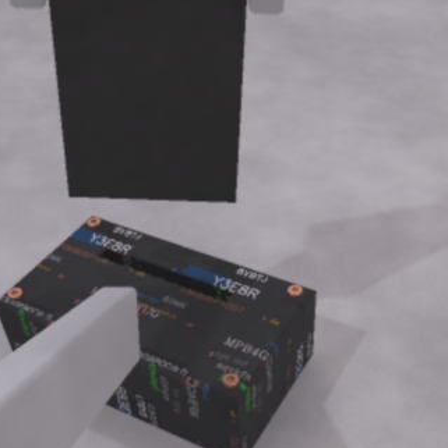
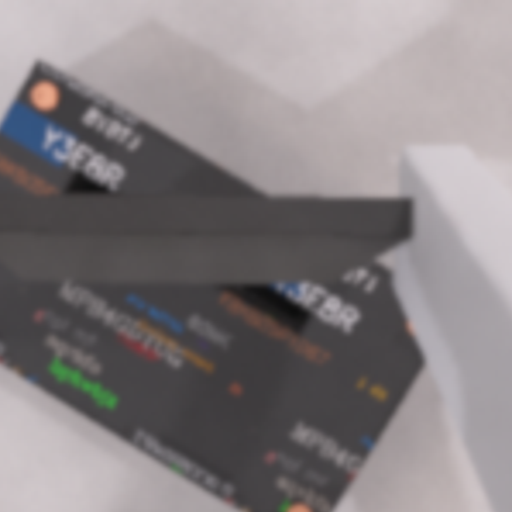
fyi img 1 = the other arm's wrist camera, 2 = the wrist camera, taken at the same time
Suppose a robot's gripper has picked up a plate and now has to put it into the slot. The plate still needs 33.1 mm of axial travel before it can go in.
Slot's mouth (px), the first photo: [164, 272]
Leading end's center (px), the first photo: [153, 197]
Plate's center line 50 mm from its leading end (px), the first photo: [149, 32]
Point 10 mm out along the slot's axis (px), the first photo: [161, 250]
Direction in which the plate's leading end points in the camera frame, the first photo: [-0.06, 0.80, 0.60]
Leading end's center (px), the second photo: [177, 269]
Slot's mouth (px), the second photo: [188, 251]
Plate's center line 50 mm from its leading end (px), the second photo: [185, 238]
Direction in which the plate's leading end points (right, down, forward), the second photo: [0.05, 0.12, 0.99]
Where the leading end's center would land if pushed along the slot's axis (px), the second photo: [189, 258]
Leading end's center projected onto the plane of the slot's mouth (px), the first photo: [165, 275]
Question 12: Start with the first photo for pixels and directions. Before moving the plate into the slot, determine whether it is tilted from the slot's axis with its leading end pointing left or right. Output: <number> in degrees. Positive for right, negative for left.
-6
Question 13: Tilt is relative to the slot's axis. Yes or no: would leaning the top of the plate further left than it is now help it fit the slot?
yes
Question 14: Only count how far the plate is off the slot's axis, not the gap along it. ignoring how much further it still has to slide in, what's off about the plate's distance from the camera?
it's too close
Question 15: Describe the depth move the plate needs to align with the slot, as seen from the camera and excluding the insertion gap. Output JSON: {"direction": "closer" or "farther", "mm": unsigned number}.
{"direction": "farther", "mm": 1.4}
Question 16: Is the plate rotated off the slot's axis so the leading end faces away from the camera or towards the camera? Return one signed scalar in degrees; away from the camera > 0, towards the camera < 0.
-7
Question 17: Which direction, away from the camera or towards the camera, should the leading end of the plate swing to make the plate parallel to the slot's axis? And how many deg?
Away, 7°
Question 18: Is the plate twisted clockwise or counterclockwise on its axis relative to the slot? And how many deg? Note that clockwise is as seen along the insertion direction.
Counterclockwise, 31°
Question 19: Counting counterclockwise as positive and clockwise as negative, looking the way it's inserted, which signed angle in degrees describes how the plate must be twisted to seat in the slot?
-31°
